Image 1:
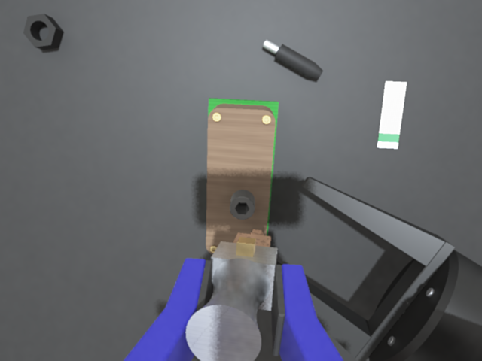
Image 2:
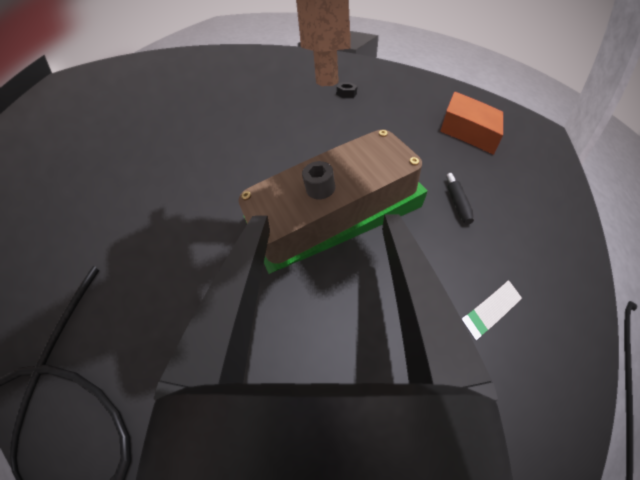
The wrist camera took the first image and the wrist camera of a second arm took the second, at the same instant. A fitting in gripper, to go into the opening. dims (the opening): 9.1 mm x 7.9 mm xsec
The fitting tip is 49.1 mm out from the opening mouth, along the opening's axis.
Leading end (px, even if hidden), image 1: (256, 236)
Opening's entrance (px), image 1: (242, 208)
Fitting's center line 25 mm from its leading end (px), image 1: (249, 257)
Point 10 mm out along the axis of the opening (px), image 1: (241, 215)
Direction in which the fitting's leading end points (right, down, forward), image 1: [0.16, -0.19, 0.97]
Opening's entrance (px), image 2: (317, 171)
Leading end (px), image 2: (327, 83)
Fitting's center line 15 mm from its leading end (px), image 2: (324, 43)
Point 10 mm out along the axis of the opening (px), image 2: (314, 156)
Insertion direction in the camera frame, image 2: [0.15, 0.52, 0.84]
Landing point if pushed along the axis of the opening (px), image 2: (339, 175)
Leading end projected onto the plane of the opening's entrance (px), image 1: (256, 197)
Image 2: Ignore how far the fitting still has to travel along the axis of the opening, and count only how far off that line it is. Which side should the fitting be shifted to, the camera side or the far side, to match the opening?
The far side, 4.9 mm.
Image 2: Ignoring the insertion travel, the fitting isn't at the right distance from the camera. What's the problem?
It's too close to the camera.
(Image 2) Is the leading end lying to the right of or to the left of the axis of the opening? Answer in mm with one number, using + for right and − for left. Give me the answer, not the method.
10.3
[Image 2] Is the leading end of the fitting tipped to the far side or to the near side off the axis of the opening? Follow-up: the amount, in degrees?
10° to the near side
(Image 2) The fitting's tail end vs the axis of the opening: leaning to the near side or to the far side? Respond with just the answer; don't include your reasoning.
Far side
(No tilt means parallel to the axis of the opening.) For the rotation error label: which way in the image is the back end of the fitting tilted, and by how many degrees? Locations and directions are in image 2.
Right, 5°
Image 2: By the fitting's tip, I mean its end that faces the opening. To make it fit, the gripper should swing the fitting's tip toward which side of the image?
Right
